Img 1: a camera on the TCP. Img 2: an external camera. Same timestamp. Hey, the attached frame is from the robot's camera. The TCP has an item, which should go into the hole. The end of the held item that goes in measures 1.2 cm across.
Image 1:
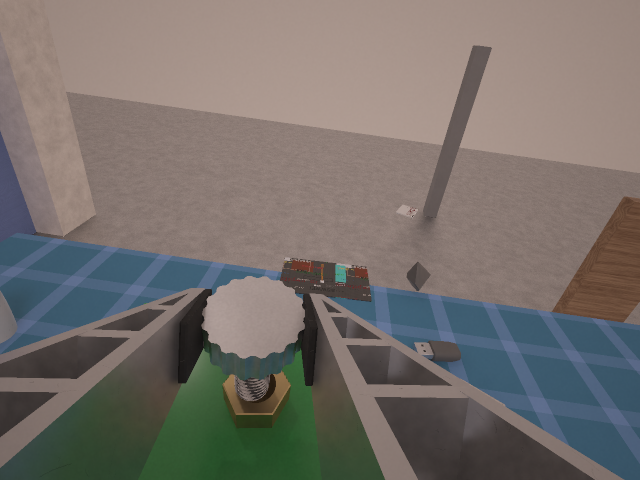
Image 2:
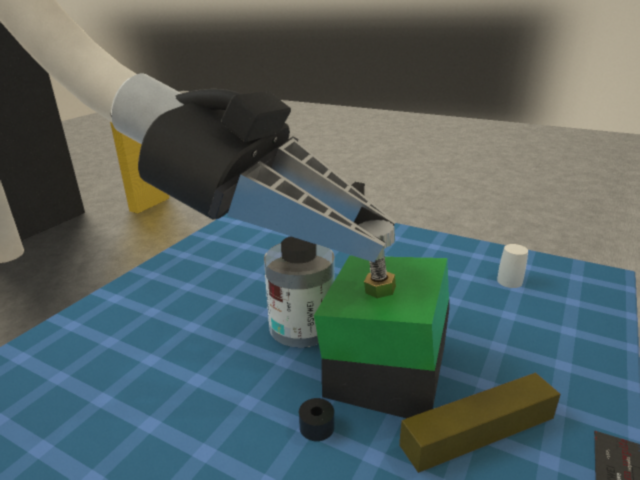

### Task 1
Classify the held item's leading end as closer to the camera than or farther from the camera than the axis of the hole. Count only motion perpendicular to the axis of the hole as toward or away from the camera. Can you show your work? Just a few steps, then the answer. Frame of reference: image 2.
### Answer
Image 2: tip at (378, 276), hole at (379, 277)
Image 1: tip at (252, 385), hole at (257, 384)
Let g be the gap along the axis, d the offset away from image 2's camera, and s the offset to the right in image 2
s ≈ -0.2 mm
In image 2 it looks 1.1 mm out along the axis: 0.87 g + 0.5 d = 1.1
In image 1 it looks -1.7 mm across the axis (right is positive): -0.98 d - 0.22 s = -1.7
Solving: g = 0.2 mm, d = 1.8 mm
Final answer: farther
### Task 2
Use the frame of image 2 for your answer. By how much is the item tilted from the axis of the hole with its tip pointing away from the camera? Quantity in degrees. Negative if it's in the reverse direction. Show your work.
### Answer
If it were straight, the item would be seen about 60° from end-on
It's seen about 59° from end-on
Its back end leans 60 - 59 = 1° closer to the camera, so its tip points farther from the camera
Final answer: 1
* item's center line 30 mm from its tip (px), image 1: (254, 334)
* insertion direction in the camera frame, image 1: [-0.13, 0.77, 0.63]
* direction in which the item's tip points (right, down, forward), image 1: [-0.15, 0.77, 0.62]
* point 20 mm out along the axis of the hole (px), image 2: (376, 253)
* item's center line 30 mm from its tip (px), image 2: (375, 240)
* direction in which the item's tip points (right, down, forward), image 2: [0.15, 0.89, 0.44]
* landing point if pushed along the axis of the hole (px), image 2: (378, 276)
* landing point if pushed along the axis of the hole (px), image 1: (252, 386)
